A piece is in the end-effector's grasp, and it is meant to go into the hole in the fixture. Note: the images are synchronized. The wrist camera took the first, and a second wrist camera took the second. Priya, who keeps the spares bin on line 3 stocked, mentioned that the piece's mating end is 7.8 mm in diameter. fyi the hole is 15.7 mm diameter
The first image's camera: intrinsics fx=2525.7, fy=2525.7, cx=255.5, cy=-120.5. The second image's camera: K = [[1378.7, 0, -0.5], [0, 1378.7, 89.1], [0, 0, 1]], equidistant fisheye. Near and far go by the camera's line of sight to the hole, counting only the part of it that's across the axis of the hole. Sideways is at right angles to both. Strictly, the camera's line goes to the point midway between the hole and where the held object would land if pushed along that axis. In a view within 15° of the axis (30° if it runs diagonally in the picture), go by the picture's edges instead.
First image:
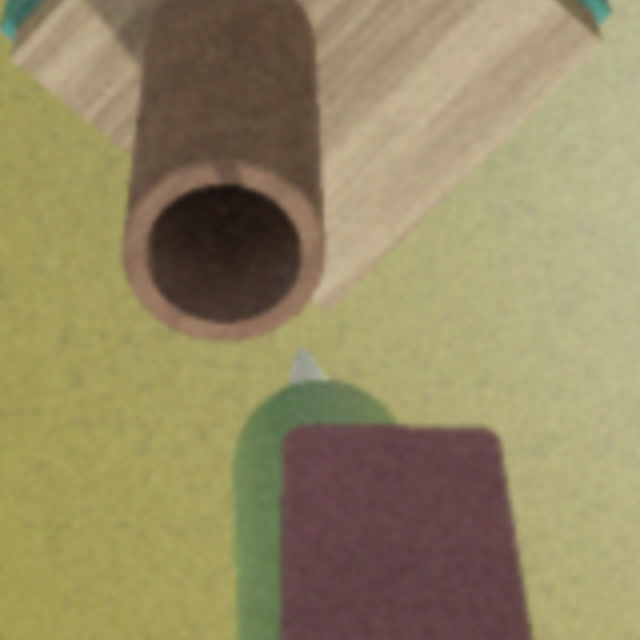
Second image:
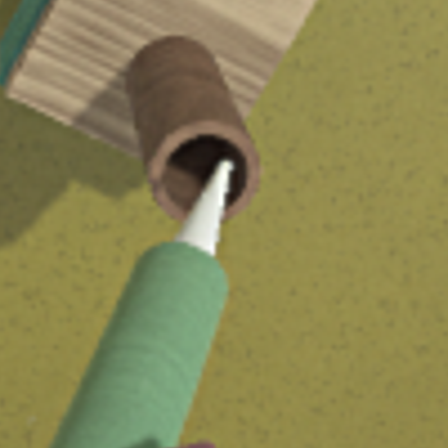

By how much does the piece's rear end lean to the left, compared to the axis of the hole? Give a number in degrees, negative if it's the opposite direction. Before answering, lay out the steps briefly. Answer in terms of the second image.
Tip at [225, 164]
50 mm back along its center line: [165, 319]
If it were straight, that would be at [279, 307]
The difference has a component of 112.2 px to the left
At about 7.43 px/mm, that's 112.2 / 7.43 = 15.1 mm
Its rear end leans asin(15.1 / 50) = 18° that way, so its tip points to the right
Answer: 18
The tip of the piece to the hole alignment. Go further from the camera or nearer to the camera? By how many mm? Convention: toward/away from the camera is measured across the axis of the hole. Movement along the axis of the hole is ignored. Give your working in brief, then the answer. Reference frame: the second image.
The second image: tip at [225, 164], hole at [205, 175]
The first image: tip at [303, 356], hole at [223, 254]
Let g be the gap along the axis, d the offset away from the second image's camera, and s the offset to the right in the second image
s ≈ 3.9 mm
In the second image it looks -0.6 mm out along the axis: 0.41 g + 0.91 d - 0.02 s = -0.6
In the first image it looks 7.8 mm across the axis (right is positive): -0.99 d + 0.16 s = 7.8
Solving: g = 14.8 mm, d = -7.2 mm
Answer: Further, 7.2 mm
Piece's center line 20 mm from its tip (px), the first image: [311, 406]
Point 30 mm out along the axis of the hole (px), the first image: [218, 413]
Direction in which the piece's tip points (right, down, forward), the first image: [-0.02, -0.03, 1.00]
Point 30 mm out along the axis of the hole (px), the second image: [230, 249]
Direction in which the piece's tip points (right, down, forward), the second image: [0.31, -0.37, 0.88]
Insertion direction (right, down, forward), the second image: [0.00, -0.33, 0.94]
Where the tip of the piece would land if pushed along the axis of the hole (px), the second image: [213, 132]
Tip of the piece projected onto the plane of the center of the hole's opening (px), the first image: [301, 281]
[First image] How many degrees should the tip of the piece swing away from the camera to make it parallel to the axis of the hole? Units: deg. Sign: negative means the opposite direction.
-18
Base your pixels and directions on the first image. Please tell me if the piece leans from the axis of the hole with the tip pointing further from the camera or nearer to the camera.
Further
